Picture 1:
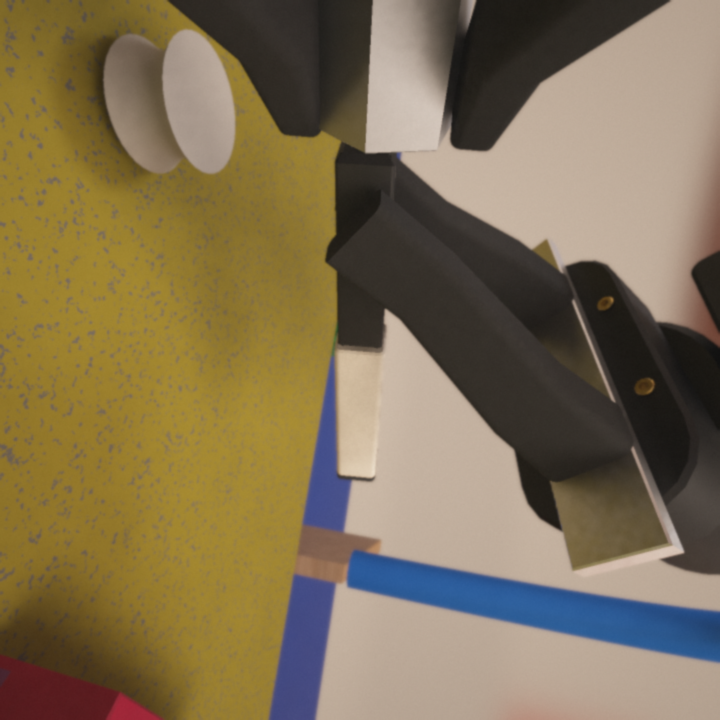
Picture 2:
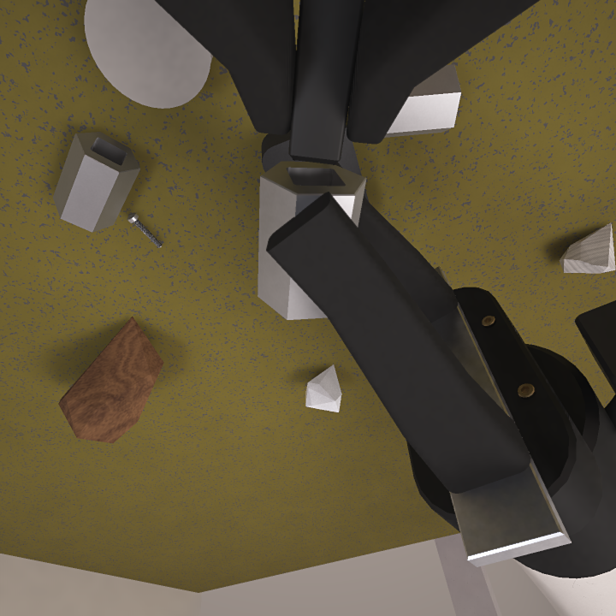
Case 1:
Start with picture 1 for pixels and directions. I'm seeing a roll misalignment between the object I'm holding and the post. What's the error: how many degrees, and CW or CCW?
13° CW

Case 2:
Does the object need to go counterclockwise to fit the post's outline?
Yes

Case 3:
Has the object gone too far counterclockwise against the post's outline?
No

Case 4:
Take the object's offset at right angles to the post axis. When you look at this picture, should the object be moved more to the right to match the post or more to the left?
left

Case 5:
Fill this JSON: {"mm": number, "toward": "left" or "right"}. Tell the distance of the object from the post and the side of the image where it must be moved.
{"mm": 3.8, "toward": "left"}

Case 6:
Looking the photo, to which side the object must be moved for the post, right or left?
Left

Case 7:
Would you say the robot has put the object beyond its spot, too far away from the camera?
No

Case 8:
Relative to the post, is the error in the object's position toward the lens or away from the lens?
Toward the lens

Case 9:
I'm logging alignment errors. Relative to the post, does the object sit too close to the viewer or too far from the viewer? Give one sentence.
It sits too close to the viewer.
